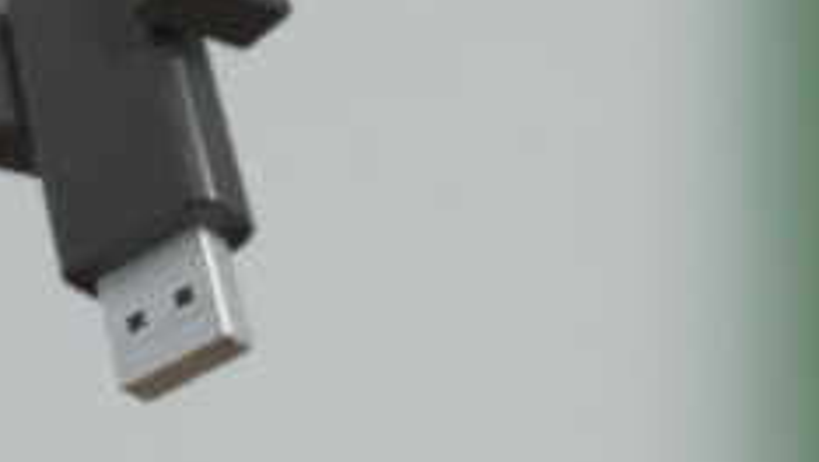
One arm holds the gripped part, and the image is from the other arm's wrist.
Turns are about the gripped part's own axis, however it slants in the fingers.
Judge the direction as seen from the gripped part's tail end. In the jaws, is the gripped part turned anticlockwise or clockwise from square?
anticlockwise

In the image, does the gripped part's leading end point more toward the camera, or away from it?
toward

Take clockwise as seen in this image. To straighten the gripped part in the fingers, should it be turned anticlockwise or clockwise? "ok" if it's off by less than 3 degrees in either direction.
anticlockwise
